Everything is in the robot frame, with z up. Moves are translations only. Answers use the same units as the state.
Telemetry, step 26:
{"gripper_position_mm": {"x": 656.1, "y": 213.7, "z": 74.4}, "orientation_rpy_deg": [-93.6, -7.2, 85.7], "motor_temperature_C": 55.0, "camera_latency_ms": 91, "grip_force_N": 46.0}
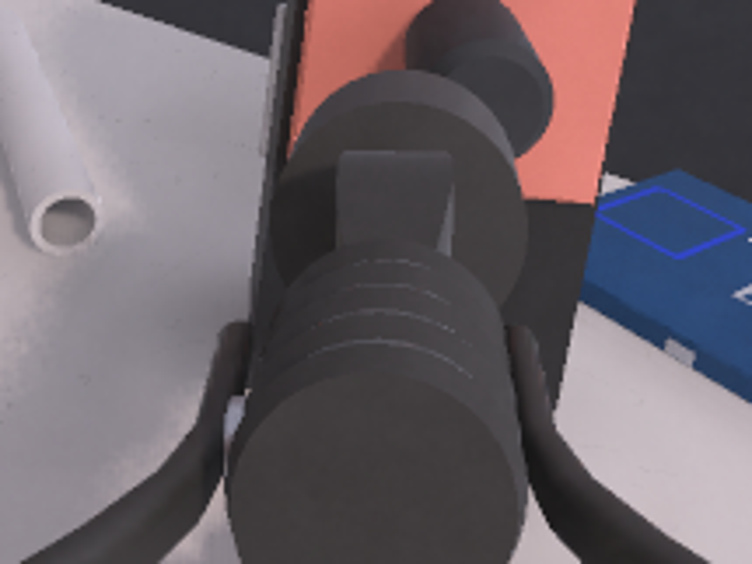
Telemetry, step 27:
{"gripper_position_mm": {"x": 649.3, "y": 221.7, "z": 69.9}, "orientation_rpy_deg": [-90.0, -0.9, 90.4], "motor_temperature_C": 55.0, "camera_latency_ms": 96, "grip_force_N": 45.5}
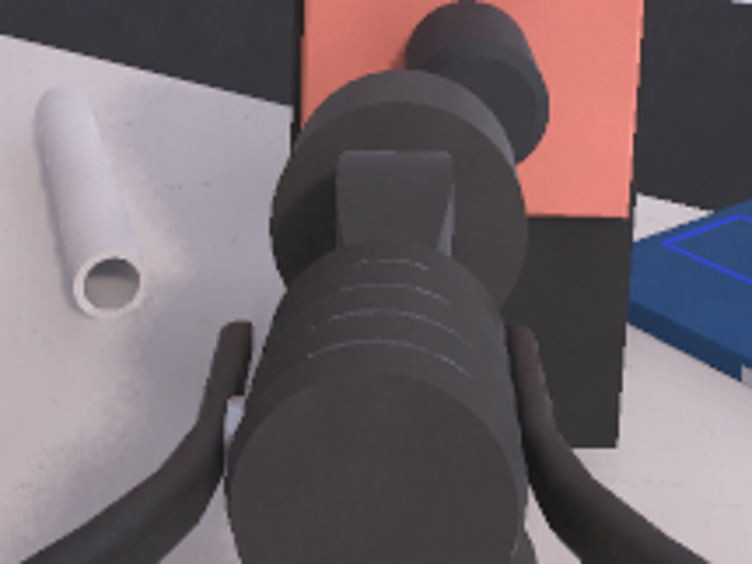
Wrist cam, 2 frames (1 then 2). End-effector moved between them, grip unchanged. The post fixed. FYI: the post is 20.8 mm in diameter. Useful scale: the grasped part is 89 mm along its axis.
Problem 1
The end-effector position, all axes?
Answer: {"x": 649.3, "y": 221.7, "z": 69.9}
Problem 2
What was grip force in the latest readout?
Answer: 45.5 N
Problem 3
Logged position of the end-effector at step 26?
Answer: {"x": 656.1, "y": 213.7, "z": 74.4}
